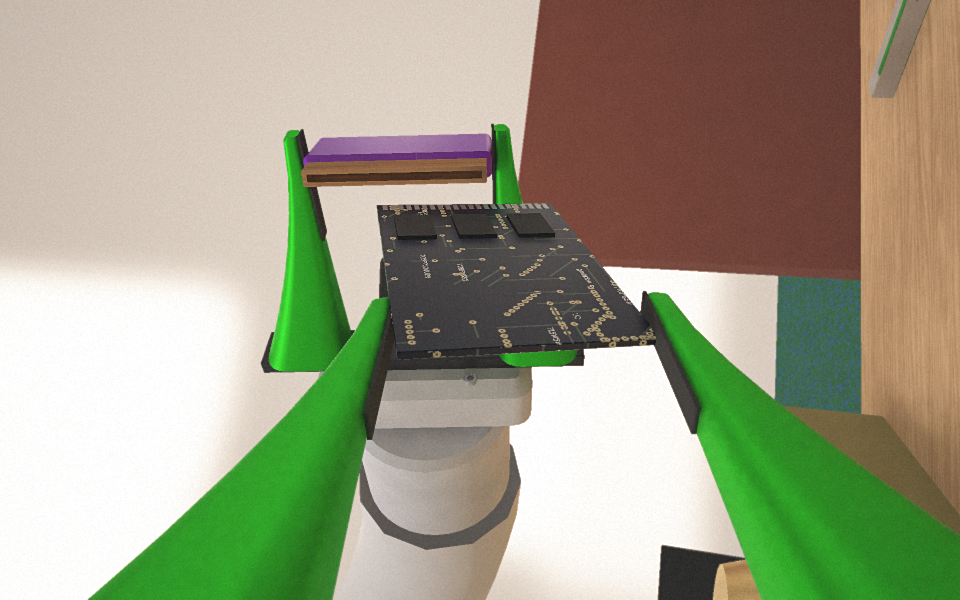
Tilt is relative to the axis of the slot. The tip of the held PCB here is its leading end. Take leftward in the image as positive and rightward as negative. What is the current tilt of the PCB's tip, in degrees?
10.7°

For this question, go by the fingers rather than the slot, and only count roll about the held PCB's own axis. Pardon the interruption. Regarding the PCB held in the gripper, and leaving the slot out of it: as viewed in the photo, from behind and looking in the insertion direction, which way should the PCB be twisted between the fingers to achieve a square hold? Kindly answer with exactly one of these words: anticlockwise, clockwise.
anticlockwise

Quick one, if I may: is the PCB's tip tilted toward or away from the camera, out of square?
Away

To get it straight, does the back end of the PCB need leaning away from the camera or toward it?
Away from the camera

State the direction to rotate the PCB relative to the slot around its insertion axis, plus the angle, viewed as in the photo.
counterclockwise, 5.0°

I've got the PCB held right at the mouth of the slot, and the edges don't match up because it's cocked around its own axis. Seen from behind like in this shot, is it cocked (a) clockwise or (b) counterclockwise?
a

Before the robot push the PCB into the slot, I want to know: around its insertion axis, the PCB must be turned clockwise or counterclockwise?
Counterclockwise

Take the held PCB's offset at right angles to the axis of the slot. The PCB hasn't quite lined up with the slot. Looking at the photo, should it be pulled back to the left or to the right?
It should be pulled back to the left.

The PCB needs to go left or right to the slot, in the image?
Left

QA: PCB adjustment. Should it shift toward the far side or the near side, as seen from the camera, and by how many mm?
Near side, 1.5 mm

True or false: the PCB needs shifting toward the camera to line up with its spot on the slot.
True
